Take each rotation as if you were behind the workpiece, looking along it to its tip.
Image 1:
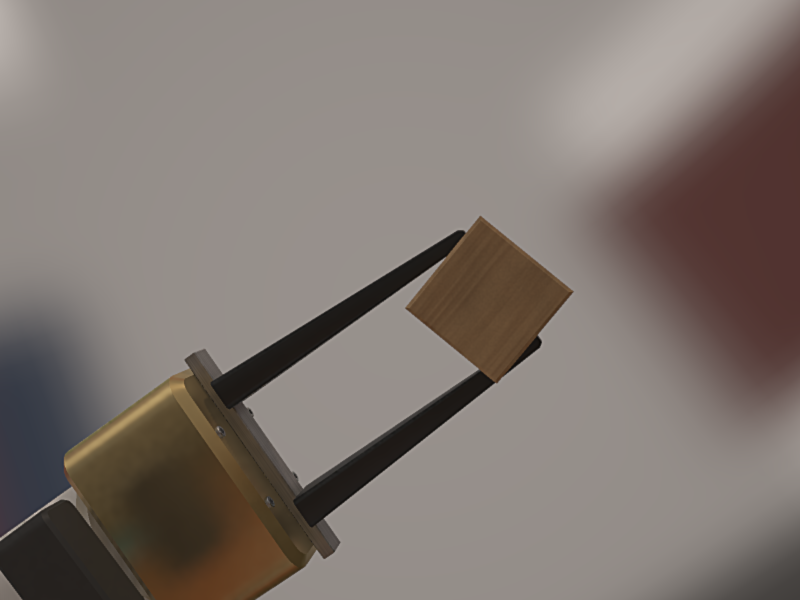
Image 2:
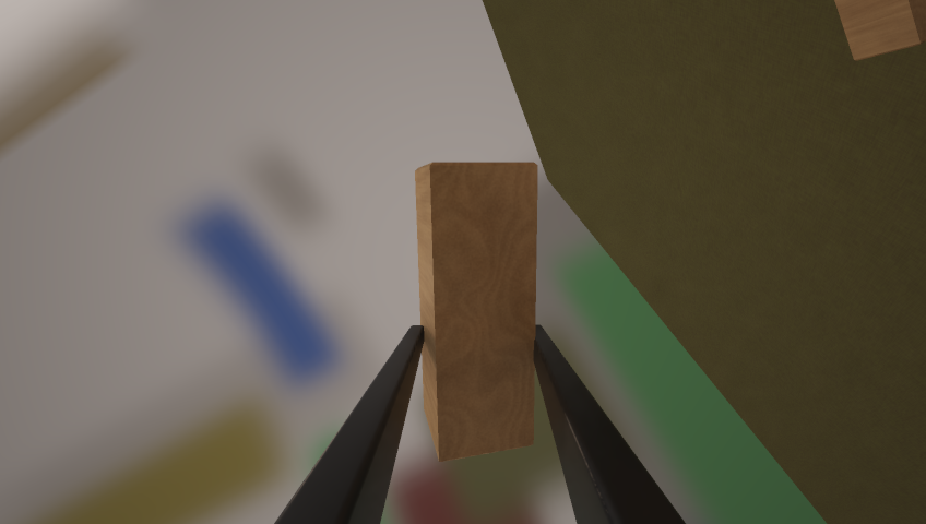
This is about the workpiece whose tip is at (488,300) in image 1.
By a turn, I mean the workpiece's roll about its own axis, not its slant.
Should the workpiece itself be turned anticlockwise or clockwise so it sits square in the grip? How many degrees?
16 degrees anticlockwise
